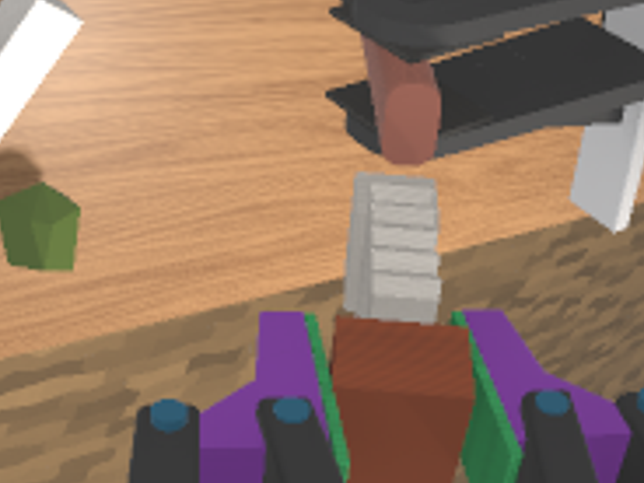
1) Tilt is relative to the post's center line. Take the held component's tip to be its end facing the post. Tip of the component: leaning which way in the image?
Right

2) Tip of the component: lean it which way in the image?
Left

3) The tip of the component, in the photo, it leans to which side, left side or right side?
right

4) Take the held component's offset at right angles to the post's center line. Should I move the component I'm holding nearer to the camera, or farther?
I should move it nearer.

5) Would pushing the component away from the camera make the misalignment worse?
Yes

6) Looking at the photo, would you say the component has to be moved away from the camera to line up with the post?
No

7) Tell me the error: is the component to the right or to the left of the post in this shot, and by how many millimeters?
To the left, 6.9 millimeters
